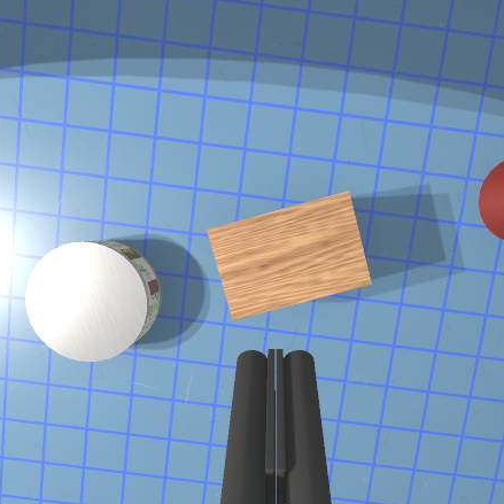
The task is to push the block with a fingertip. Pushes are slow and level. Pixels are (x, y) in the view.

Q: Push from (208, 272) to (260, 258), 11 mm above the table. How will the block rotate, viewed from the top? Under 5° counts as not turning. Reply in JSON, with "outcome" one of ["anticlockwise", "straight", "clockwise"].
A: {"outcome": "straight"}
